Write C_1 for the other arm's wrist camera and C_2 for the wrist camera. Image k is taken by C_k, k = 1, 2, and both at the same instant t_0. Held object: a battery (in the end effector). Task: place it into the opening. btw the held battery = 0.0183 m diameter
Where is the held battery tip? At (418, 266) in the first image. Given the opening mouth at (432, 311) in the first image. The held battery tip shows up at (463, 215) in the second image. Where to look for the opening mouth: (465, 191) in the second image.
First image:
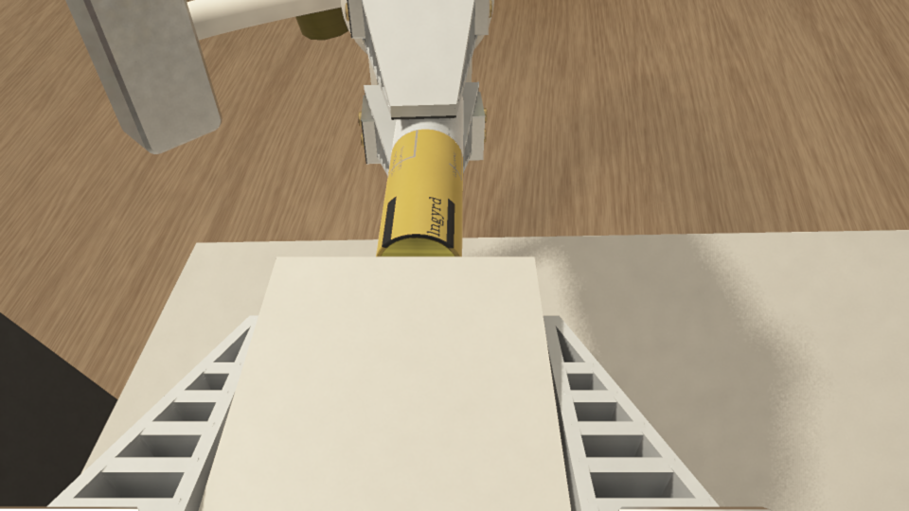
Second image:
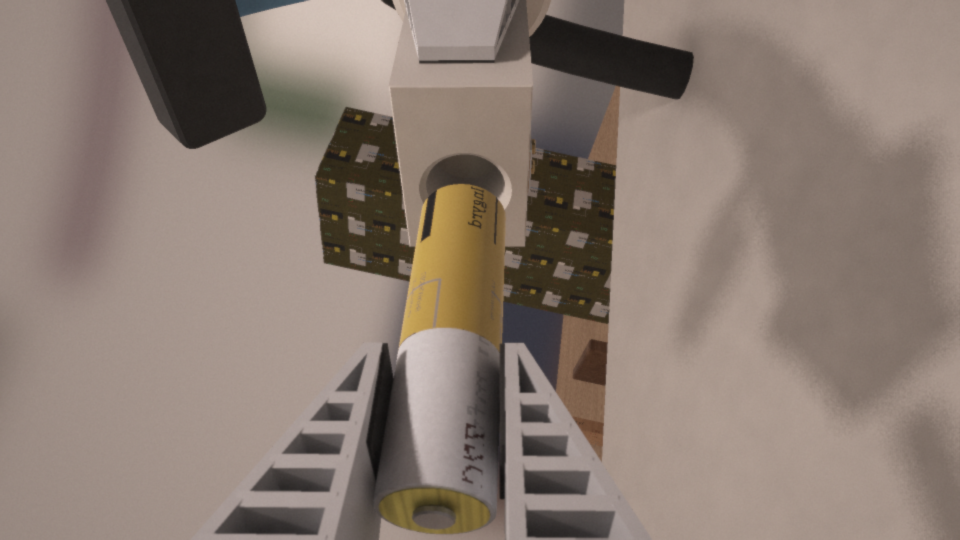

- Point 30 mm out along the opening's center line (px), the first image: (435, 213)
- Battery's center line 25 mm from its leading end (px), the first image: (424, 191)
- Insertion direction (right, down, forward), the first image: [0.00, 0.68, -0.73]
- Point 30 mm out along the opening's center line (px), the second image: (460, 285)
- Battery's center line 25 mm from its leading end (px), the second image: (455, 304)
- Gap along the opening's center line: 13 mm
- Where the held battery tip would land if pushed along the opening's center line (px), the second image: (465, 179)
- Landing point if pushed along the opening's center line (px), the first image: (415, 311)
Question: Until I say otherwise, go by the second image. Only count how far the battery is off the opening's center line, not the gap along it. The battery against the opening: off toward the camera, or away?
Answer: toward the camera
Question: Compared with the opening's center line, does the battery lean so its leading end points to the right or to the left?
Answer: Right
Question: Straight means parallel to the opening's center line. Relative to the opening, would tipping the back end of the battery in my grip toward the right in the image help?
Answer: Yes
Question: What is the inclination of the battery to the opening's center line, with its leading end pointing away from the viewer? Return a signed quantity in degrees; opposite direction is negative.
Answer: -1
